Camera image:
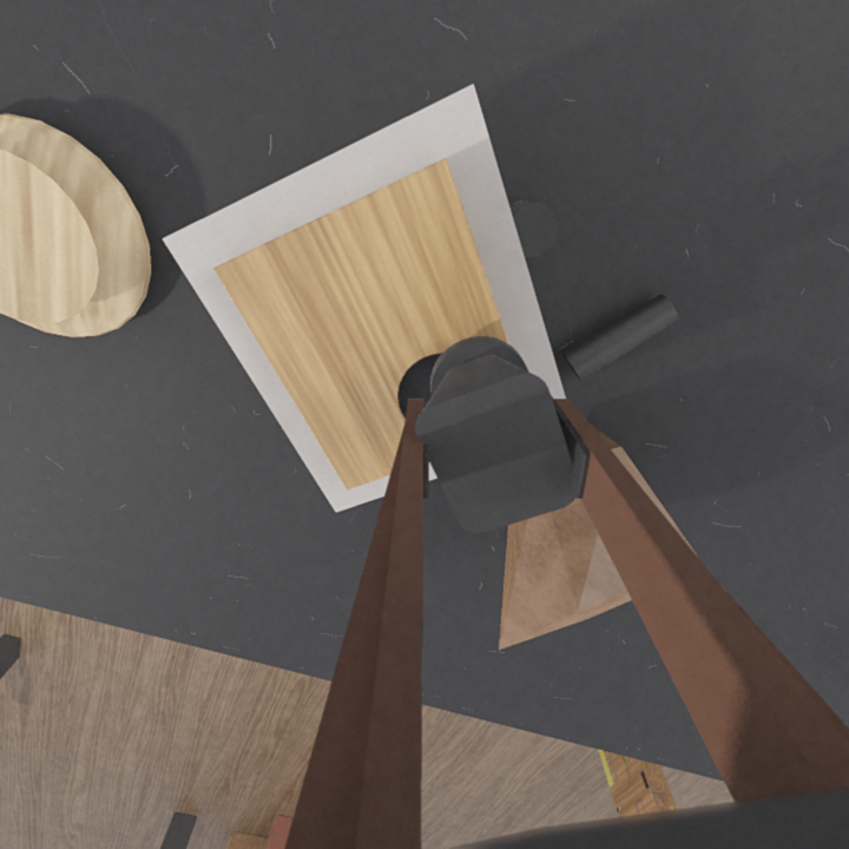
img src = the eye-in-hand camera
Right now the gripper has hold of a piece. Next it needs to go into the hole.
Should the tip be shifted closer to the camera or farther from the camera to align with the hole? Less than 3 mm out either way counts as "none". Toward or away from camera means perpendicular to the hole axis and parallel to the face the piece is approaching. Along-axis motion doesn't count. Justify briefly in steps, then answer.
Tip at (477, 377), hole at (443, 397)
Gap along the axis ≈ 1.3 mm
Pushed straight in, it lands at (477, 376)
Its miss has a component of 14.7 px closer to the camera
Scale that way ≈ 2.9 px/mm
Offset = 14.7 / 2.9 = 5.1 mm
=> Farther
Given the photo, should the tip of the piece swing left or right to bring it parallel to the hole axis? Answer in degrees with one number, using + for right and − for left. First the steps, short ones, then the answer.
Tip at (477, 377)
30 mm back along its center line: (489, 422)
If it were straight, that would be at (489, 422)
The difference has a component of 0.0 px right
At about 4.0 px/mm, that's 0.0 / 4.0 = 0.0 mm
Its back end leans asin(0.0 / 30) = 0° that way
=> 0
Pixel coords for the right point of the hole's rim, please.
(490, 388)
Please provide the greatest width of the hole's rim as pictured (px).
93
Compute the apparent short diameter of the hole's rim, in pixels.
84
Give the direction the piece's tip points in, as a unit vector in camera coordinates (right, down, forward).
[0.00, -0.47, 0.88]
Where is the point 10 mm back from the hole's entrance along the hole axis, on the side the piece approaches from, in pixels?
(445, 410)
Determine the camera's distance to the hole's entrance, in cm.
14.6 cm
